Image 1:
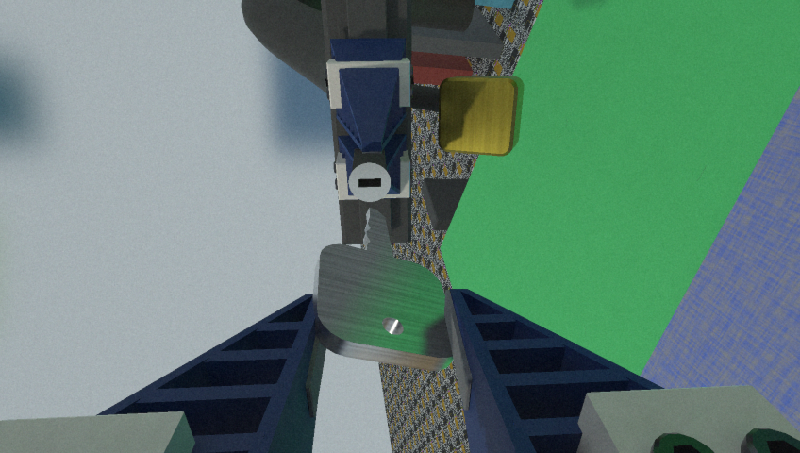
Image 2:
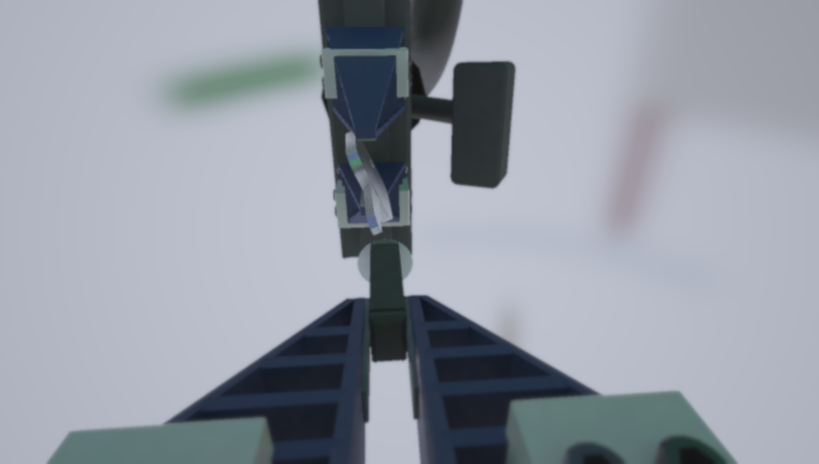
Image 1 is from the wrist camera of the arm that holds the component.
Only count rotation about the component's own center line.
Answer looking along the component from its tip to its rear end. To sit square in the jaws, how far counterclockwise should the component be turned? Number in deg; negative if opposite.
-23
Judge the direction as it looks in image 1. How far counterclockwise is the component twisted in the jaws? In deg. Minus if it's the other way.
-23
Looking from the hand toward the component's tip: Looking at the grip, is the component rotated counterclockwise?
No
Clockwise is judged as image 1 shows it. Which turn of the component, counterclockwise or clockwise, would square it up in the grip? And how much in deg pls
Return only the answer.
23° counterclockwise
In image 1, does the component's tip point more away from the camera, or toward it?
Away
